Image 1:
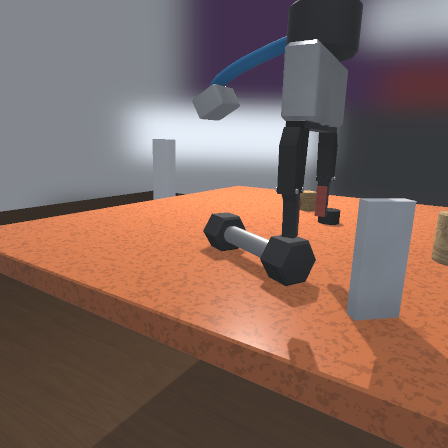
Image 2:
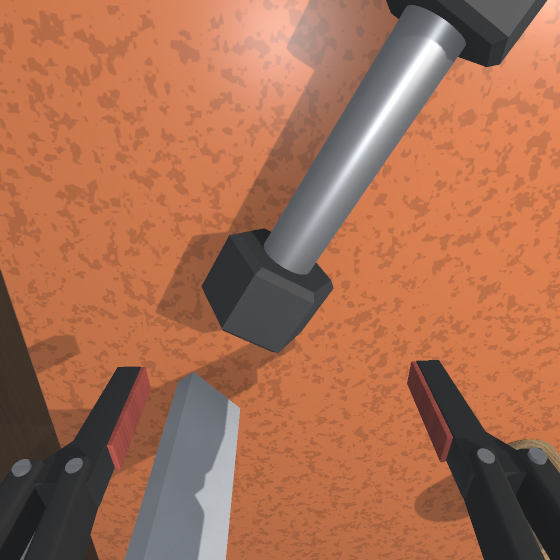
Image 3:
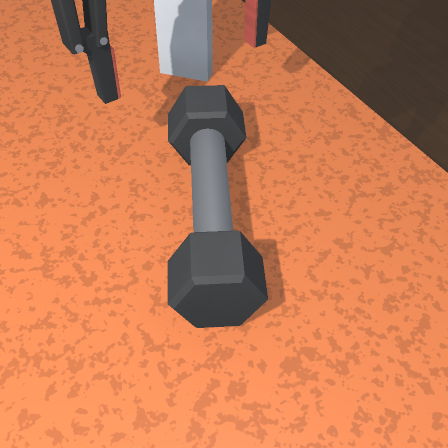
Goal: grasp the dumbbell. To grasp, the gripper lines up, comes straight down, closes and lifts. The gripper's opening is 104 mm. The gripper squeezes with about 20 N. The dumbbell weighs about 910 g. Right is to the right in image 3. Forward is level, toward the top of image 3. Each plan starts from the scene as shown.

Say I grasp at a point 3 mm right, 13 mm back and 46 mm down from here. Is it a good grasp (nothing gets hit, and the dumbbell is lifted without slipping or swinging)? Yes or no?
No

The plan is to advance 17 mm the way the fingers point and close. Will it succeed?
No.
